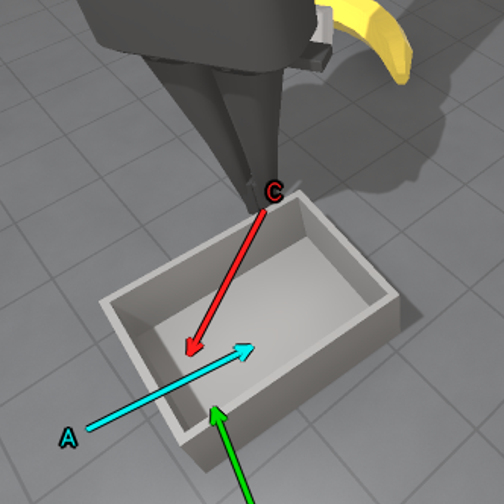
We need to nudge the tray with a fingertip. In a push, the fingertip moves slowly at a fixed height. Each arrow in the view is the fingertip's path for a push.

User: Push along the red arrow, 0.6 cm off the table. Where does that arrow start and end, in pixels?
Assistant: From (263, 211) to (189, 353)

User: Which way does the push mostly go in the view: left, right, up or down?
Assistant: down

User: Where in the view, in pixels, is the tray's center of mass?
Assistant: (259, 323)

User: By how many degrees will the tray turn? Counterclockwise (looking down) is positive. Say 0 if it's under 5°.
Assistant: 22
